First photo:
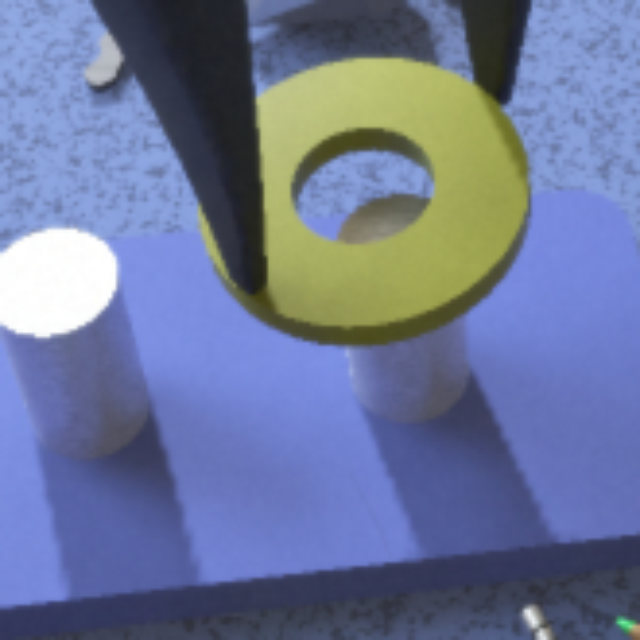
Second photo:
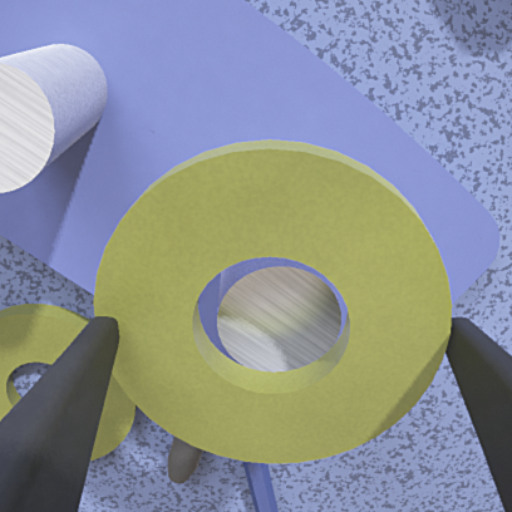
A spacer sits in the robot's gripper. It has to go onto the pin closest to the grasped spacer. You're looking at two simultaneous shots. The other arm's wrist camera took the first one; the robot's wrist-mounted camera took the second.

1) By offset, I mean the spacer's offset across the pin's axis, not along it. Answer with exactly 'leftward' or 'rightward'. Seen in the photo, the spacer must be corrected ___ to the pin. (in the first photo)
rightward

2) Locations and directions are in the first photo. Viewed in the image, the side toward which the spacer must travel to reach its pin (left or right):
Right

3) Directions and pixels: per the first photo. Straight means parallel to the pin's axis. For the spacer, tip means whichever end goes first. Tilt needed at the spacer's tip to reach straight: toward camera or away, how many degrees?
Toward, 2.6°

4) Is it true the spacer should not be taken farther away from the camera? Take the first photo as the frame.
Yes

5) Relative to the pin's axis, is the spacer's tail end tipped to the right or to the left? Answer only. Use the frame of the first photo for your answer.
left

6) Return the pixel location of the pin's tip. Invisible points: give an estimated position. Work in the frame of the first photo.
[400, 243]

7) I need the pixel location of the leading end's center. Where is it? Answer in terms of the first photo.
[367, 206]

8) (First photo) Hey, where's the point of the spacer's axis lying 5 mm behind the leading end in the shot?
[363, 189]

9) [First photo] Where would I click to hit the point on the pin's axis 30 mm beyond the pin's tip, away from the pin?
[392, 132]

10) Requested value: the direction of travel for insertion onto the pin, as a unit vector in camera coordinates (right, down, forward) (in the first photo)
[0.04, 0.68, 0.73]

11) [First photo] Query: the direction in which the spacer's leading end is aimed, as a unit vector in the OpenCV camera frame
[0.10, 0.65, 0.76]

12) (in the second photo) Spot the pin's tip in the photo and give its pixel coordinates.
[279, 323]

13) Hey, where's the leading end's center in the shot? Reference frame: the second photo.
[272, 310]

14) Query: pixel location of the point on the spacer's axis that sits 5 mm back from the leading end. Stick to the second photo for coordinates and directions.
[271, 324]

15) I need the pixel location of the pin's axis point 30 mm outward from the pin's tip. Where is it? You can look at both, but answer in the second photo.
[289, 428]

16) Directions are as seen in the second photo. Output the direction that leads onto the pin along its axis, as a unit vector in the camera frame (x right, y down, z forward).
[0.00, -0.54, 0.84]

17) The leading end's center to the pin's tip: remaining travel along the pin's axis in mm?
6.5 mm

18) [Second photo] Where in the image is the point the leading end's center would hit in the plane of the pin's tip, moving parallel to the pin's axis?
[271, 292]

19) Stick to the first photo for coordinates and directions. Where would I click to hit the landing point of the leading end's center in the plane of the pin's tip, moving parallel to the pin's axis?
[369, 229]
